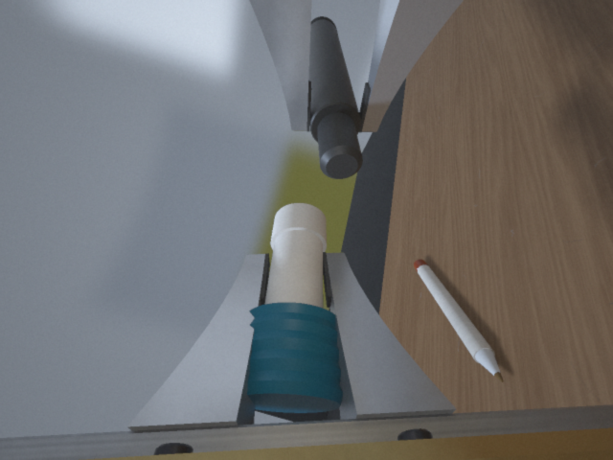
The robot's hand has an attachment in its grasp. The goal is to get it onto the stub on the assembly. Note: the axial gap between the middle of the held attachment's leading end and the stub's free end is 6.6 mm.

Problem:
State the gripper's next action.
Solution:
Tilt the attachment's back end 3° to the right and 5° further from the camera, pivoting on its leading end. Shift the attachment 16.4 mm to the right and 20.0 mm nearer to the camera. Then push it straight on.
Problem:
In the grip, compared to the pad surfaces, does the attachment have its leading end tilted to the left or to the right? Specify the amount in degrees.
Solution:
4° right
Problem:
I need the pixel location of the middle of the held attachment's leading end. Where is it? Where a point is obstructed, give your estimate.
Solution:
(300, 221)
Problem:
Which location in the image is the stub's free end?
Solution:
(341, 167)
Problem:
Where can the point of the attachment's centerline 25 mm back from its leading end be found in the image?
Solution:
(296, 277)
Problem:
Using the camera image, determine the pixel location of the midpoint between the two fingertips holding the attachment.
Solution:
(295, 258)
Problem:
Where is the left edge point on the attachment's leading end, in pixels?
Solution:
(275, 221)
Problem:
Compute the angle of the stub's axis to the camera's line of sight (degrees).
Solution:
41
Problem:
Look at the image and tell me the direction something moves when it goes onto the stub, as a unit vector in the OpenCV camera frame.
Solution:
[-0.03, -0.78, 0.63]
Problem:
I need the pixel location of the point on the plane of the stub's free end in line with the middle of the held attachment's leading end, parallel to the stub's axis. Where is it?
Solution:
(300, 208)
